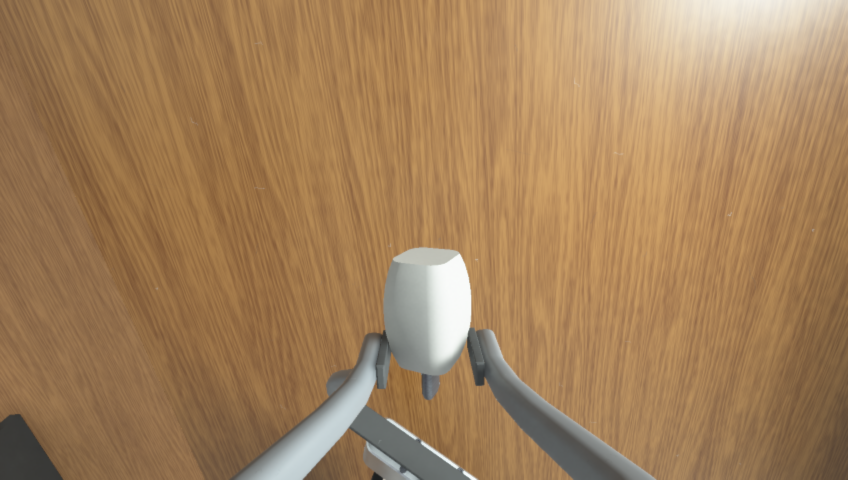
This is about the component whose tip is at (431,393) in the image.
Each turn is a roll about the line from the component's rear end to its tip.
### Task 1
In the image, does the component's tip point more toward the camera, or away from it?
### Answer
away
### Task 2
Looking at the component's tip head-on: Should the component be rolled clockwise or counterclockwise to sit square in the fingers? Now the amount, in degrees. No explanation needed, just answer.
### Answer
clockwise, 26.0 degrees
